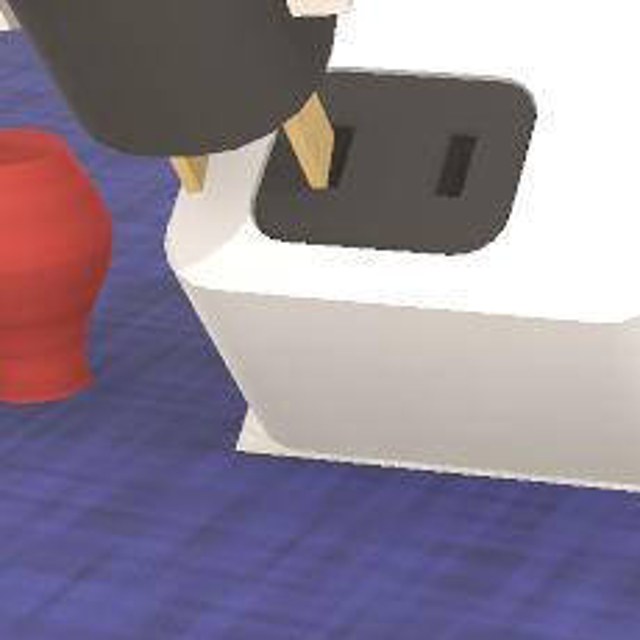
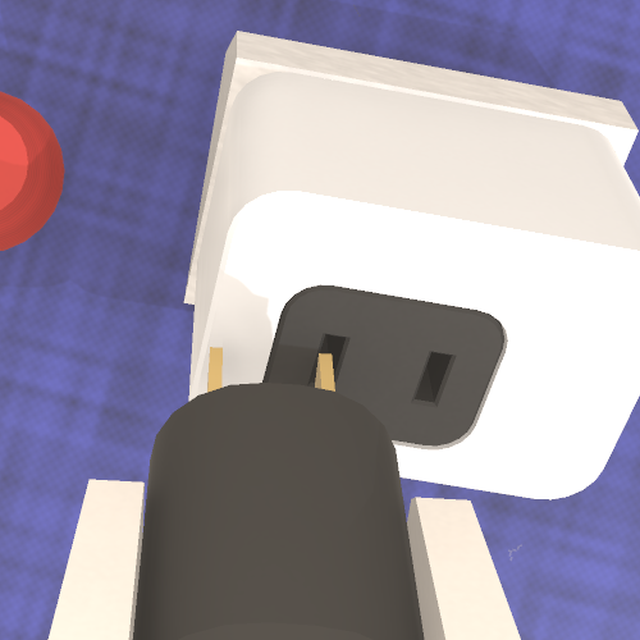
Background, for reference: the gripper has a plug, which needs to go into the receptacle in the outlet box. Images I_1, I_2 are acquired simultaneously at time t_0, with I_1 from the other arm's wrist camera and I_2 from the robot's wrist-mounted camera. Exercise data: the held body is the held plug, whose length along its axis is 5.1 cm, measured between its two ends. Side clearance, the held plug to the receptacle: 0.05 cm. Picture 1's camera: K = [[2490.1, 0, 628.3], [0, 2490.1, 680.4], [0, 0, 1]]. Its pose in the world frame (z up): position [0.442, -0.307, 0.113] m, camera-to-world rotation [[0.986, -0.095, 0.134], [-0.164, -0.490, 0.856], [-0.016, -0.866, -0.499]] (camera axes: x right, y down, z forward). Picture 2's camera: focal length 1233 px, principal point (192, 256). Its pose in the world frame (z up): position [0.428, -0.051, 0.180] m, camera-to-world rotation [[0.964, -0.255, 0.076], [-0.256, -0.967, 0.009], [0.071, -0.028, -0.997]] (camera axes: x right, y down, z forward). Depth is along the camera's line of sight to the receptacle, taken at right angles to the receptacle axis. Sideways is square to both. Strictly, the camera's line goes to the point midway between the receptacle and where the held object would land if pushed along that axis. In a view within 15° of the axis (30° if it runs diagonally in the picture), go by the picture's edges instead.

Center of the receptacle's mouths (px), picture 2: (381, 371)
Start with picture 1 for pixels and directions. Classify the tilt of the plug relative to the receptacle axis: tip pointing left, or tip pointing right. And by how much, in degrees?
0°
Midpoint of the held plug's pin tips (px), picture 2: (268, 369)
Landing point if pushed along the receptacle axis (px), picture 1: (263, 168)
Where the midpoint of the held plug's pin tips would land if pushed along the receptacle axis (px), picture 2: (268, 368)
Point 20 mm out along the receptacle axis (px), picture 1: (339, 23)
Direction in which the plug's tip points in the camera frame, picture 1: [0.16, 0.43, 0.89]
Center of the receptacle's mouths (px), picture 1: (393, 158)
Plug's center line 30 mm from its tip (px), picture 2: (273, 560)
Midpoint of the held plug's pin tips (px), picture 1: (262, 166)
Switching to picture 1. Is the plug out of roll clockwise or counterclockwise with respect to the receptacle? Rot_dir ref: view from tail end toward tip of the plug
Counterclockwise
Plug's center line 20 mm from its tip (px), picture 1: (198, 32)
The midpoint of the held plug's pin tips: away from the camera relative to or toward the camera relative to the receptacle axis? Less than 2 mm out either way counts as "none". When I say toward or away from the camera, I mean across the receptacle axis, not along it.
Away
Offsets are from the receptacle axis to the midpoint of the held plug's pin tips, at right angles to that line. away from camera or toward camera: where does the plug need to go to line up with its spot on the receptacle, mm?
toward camera, 5.4 mm
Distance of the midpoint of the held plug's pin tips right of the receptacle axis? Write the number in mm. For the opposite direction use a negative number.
-12.1
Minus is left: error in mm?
-12.1 mm
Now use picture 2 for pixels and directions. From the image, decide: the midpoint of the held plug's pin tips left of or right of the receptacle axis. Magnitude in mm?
Left, 13.2 mm
